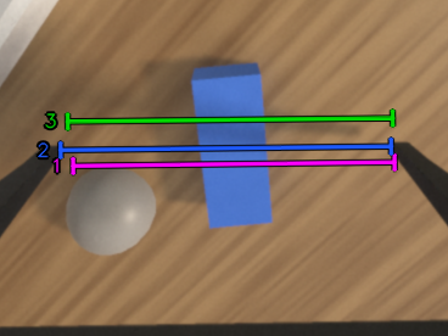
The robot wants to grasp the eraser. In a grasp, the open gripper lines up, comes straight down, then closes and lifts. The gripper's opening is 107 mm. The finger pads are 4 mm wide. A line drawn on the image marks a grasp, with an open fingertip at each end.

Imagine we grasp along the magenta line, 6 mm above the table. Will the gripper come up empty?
No.
